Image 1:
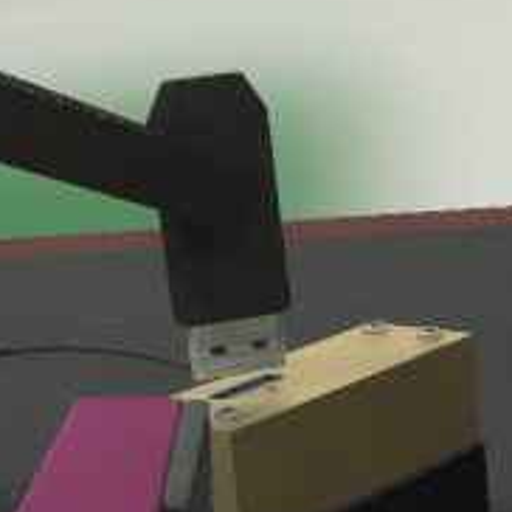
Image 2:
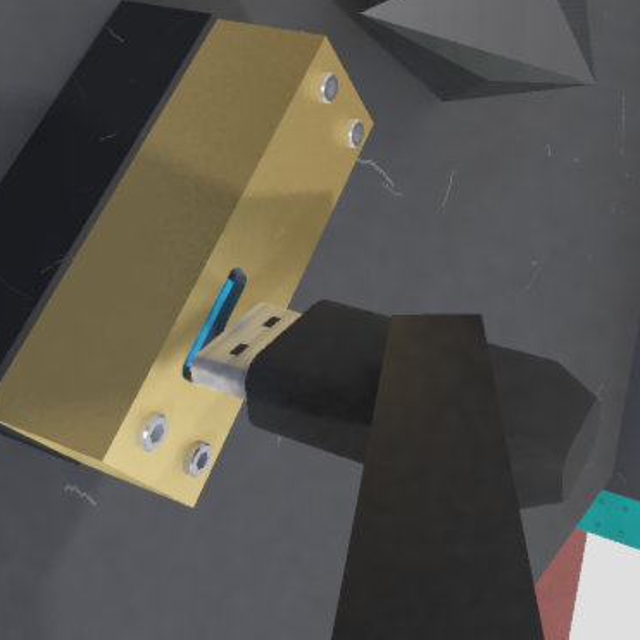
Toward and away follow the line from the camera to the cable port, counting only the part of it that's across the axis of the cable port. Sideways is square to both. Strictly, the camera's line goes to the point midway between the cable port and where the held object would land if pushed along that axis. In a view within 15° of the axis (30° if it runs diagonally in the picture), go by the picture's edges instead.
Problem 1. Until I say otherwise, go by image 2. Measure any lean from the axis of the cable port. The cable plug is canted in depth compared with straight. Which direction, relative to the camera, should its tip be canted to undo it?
Toward the camera
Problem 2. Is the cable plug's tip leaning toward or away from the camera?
It's leaning away from the camera.
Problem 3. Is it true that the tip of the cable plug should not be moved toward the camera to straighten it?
No
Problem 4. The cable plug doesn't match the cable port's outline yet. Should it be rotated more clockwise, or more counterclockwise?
It should be rotated more counterclockwise.
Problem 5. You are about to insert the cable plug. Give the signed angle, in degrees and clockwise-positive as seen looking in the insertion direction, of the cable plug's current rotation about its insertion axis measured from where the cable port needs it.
+36°
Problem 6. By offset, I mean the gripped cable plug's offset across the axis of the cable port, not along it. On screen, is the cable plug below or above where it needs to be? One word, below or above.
below
